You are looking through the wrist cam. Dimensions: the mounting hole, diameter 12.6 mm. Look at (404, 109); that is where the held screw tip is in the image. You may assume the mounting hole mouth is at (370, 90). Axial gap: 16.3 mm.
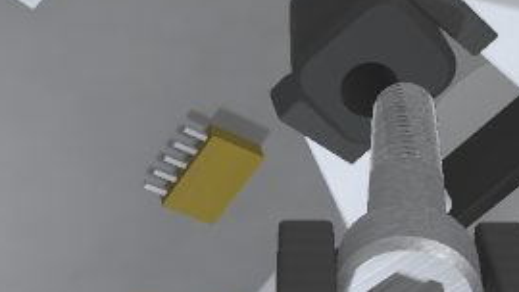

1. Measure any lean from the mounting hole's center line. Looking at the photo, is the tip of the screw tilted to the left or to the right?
To the right.
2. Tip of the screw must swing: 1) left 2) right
1
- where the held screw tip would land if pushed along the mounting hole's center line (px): (393, 76)
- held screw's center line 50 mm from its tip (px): (407, 270)
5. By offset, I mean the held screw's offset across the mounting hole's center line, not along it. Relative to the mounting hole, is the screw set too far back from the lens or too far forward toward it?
Too far forward toward the lens, 1.4 mm.
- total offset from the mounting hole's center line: 5.6 mm
